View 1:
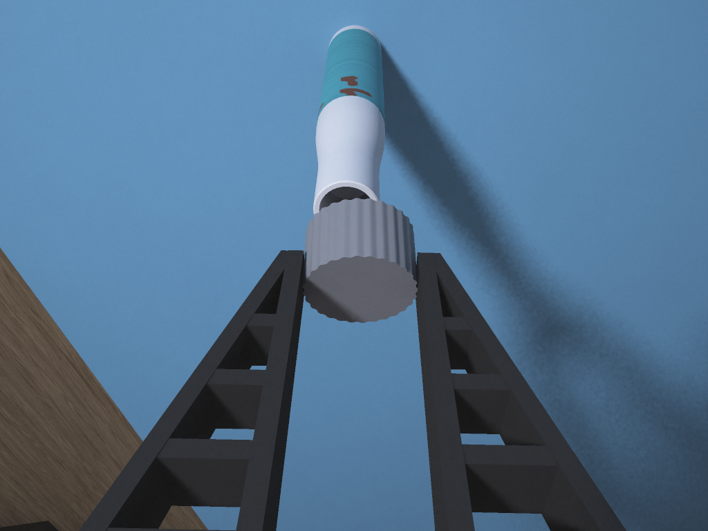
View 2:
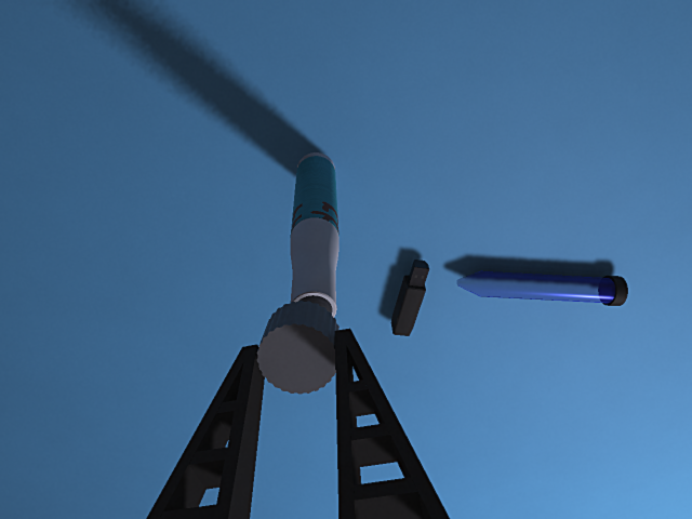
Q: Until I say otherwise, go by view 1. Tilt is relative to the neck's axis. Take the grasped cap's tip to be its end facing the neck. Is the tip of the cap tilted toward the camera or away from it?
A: toward
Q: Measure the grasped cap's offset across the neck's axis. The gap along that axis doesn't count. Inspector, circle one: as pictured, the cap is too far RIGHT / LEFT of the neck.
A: Right
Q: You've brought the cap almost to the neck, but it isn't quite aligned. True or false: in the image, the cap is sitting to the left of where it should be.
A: False
